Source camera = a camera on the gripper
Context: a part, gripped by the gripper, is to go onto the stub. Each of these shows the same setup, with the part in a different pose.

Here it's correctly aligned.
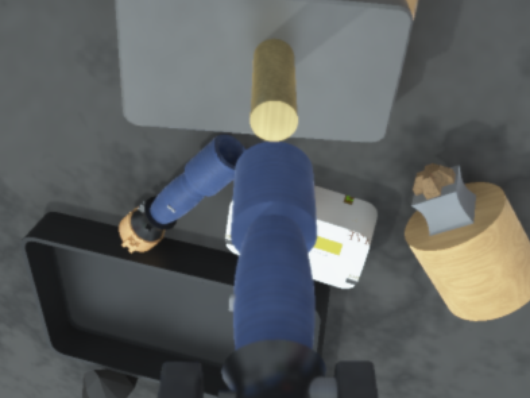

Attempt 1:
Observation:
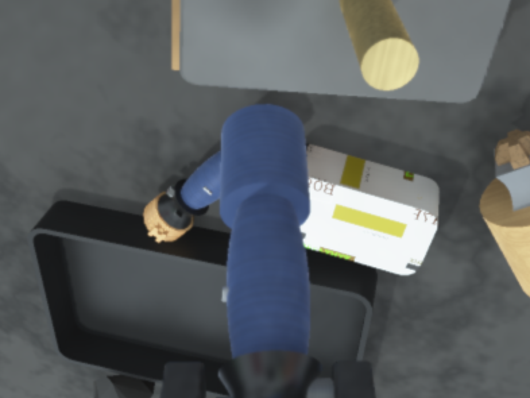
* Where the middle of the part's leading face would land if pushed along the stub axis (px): (262, 123)

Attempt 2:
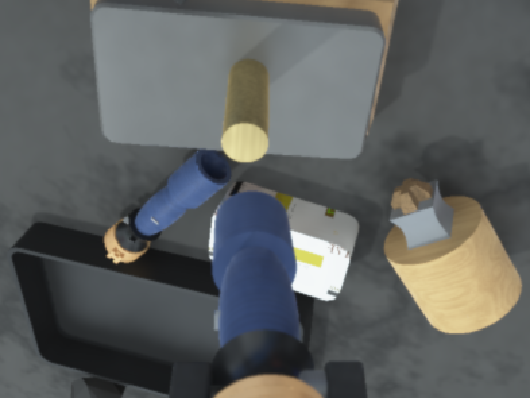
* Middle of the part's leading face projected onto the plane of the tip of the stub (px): (253, 168)

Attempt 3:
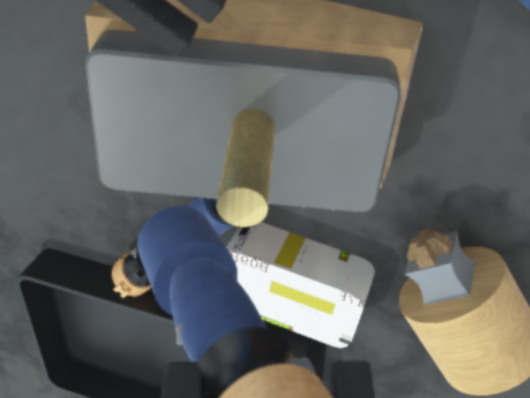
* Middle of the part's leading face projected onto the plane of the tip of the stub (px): (180, 221)

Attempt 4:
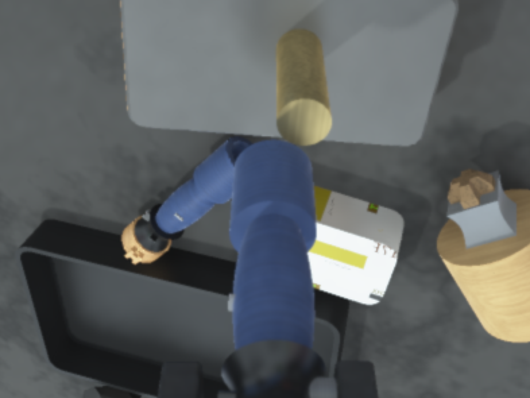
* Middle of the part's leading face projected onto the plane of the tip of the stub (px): (273, 166)
